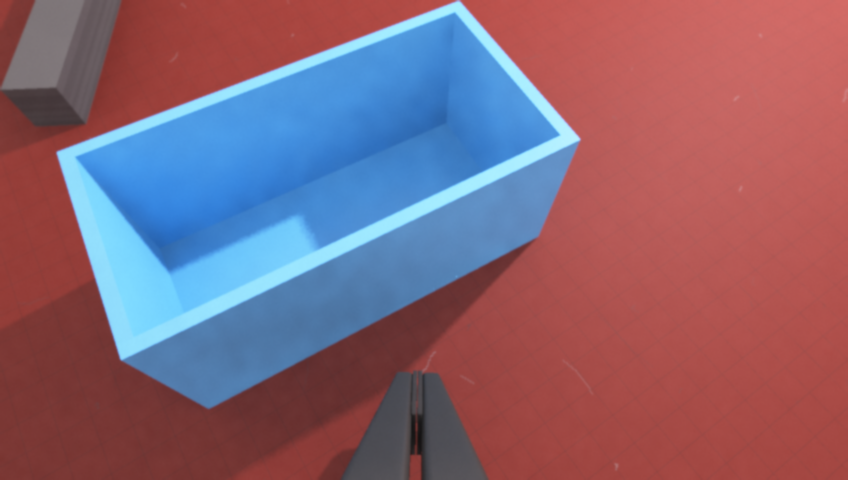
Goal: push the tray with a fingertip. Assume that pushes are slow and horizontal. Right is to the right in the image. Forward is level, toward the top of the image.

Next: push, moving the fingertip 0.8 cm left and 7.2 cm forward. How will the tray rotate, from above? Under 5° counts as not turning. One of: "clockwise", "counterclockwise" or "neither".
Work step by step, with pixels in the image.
The push goes from (417, 389) to (396, 193).
In the image, it goes mostly up.
The center of mass is at (338, 209). Projected to the push's height, it's at (341, 223).
The push's line passes right of the center of mass.
Pushing up, right of the center of mass, turns it counterclockwise.
Answer: counterclockwise

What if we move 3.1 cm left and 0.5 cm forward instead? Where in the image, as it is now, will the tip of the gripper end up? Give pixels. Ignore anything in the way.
(319, 373)
